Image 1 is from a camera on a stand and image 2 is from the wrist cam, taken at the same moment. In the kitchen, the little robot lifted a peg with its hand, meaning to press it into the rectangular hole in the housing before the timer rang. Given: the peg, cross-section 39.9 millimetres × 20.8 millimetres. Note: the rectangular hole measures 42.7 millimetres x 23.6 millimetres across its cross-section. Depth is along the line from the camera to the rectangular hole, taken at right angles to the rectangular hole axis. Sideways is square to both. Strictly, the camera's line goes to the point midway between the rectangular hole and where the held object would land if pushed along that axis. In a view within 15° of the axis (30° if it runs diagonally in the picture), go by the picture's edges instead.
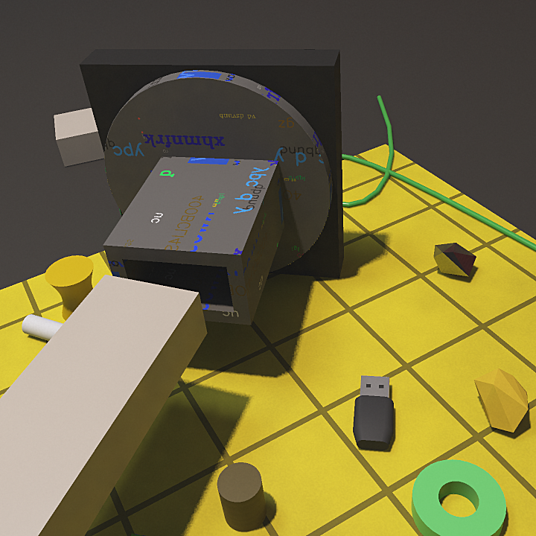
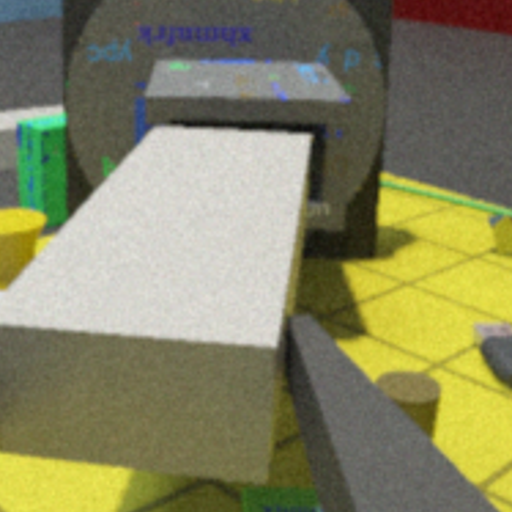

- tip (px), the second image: [231, 170]
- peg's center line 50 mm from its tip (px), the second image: [203, 230]
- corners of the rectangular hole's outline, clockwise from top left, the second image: [168, 119], [327, 123], [322, 206], [168, 203]
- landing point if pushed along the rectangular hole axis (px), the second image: [230, 158]
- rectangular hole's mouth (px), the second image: [247, 163]
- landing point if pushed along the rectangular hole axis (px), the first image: [167, 282]
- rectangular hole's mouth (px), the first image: [178, 286]
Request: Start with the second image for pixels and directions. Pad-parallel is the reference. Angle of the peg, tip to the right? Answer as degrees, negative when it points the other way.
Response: 12
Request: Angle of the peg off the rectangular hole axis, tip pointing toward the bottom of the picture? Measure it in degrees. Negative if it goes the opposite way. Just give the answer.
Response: 0
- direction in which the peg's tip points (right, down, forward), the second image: [0.19, -0.37, 0.91]
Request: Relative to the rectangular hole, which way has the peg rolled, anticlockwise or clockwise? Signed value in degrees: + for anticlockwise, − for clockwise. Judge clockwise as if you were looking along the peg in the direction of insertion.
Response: 0
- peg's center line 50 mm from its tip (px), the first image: [84, 403]
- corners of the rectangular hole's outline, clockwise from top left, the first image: [122, 259], [226, 267], [234, 312], [135, 303]
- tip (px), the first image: [156, 303]
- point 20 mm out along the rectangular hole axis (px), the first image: [161, 321]
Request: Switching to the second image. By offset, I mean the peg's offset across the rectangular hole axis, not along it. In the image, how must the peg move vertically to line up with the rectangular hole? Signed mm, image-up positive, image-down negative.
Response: -1.3 mm
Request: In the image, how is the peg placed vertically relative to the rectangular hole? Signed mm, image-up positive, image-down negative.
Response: +1.3 mm
